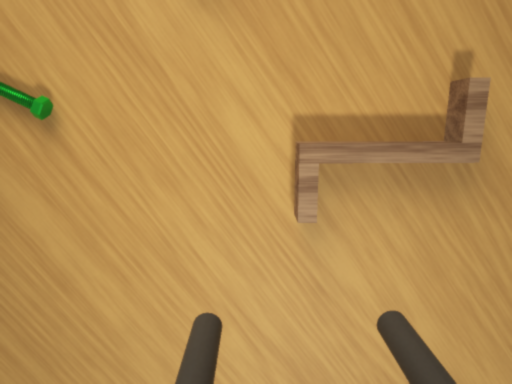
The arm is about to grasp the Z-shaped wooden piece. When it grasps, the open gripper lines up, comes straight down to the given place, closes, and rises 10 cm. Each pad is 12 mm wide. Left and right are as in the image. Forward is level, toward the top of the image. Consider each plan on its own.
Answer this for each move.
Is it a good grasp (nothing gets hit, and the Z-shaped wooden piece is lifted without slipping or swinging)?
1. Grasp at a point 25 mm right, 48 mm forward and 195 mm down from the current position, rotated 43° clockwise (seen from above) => No.
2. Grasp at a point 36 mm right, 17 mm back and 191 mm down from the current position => No.
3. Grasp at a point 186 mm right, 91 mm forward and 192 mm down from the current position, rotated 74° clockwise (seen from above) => No.
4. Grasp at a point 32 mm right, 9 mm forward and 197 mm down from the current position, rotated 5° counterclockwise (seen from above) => Yes.
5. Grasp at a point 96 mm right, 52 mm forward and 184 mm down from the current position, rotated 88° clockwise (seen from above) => Yes.
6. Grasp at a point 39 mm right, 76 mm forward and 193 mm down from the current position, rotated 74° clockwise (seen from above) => No.
